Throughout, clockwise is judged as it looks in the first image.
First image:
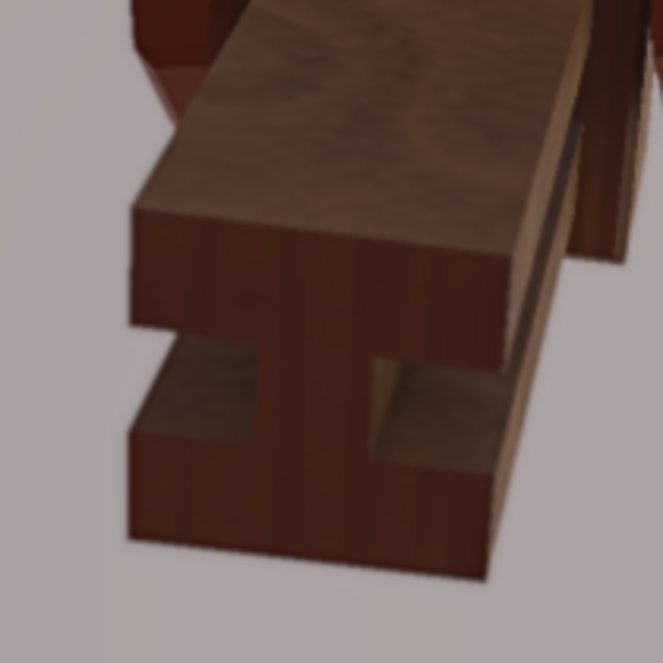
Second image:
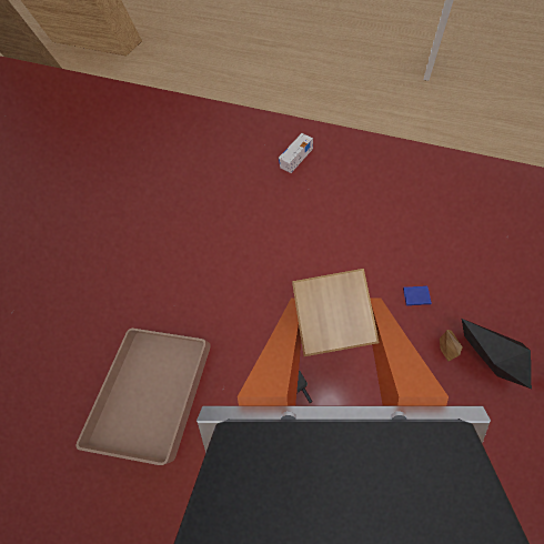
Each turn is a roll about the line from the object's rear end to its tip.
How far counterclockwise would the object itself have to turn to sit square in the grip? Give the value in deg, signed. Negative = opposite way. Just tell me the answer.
10
